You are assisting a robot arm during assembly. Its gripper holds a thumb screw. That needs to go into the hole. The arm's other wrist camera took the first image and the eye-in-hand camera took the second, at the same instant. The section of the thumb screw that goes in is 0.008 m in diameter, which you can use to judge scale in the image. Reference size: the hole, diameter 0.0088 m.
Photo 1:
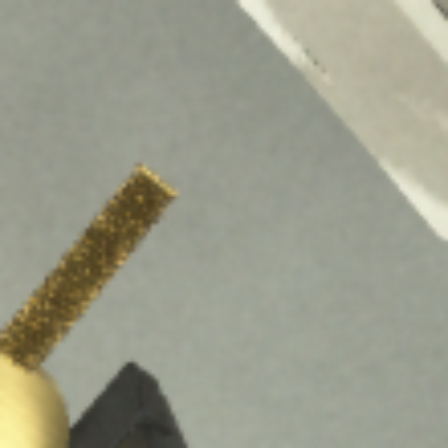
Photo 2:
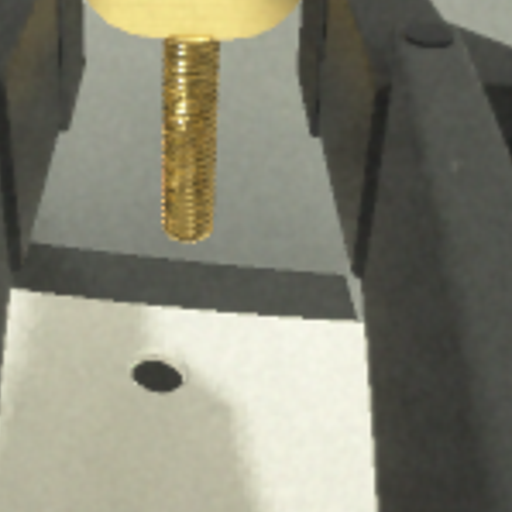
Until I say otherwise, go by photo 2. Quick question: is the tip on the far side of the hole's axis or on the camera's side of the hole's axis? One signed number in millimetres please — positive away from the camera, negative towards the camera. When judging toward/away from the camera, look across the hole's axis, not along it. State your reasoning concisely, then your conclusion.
Photo 2: tip at [187, 227], hole at [158, 369]
Photo 1: tip at [159, 177], hole at [306, 57]
Let g be the gap along the axis, d the offset away from photo 2's camera, and s the offset to the right in photo 2
s ≈ -0.3 mm
In photo 2 it looks 22.1 mm out along the axis: 0.7 g + 0.71 d = 22.1
In photo 1 it looks 26.4 mm out along the axis: 0.99 g + 0.12 d - 0.05 s = 26.4
Solving: g = 26.0 mm, d = 5.5 mm
Final answer: 5.5
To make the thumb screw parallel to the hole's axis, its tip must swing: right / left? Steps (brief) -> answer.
Tip at [187, 227]
30 mm back along its center line: [191, 50]
If it were straight, that would be at [225, 53]
The difference has a component of 33.8 px left
At about 7.34 px/mm, that's 33.8 / 7.34 = 4.6 mm
Its rear end leans asin(4.6 / 30) = 9° that way, so its tip points right
Final answer: left
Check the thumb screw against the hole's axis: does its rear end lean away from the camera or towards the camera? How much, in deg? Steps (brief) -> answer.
If it were straight, the thumb screw would be seen about 54° from end-on
It's seen about 53° from end-on
Its rear end leans 54 - 53 = 1° towards the camera, so its tip points away from the camera
Final answer: towards, 1°
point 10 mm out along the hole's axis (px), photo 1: [253, 107]
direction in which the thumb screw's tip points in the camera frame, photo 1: [0.61, -0.78, -0.17]
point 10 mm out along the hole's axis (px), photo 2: [168, 326]
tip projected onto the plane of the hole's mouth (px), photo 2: [161, 347]
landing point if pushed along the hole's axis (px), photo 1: [295, 51]
